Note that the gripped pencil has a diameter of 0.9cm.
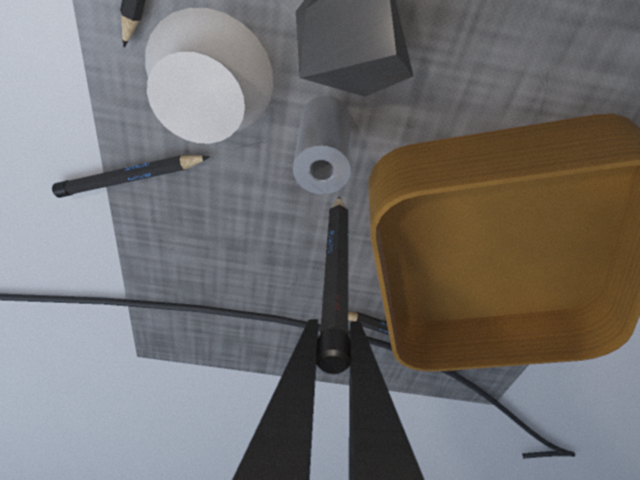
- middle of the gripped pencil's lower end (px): (339, 197)
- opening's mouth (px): (321, 171)
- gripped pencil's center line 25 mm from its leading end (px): (338, 226)
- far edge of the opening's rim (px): (321, 180)
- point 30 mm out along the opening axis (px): (317, 215)
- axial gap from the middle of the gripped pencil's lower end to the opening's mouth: 3 mm
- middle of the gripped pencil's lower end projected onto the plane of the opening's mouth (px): (339, 193)
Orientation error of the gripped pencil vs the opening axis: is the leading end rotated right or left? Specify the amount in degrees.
0°
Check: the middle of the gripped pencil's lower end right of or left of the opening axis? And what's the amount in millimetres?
8 mm right
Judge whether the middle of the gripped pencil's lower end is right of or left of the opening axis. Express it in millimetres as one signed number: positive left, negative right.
-8
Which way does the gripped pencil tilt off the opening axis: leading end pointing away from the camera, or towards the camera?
away
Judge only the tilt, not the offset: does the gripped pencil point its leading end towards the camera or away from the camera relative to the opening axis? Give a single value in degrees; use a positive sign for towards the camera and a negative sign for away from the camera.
-10
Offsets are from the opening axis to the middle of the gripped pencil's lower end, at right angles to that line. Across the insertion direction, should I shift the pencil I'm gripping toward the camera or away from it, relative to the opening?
I should shift it toward the camera.
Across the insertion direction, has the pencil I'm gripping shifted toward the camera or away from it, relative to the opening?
It has shifted away from the camera.
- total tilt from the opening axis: 10°
